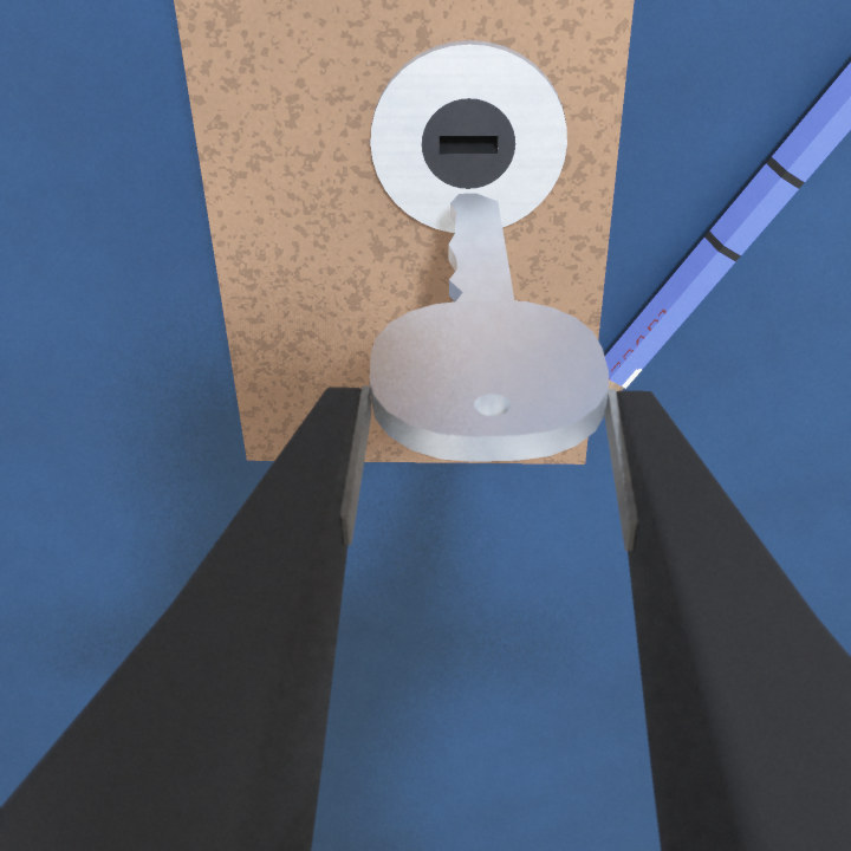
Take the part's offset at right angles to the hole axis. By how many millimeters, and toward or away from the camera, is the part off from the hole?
5.2 mm away from the camera.

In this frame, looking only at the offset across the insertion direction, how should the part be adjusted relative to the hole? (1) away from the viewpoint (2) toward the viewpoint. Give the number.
2

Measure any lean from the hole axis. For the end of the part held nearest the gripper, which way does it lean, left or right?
right
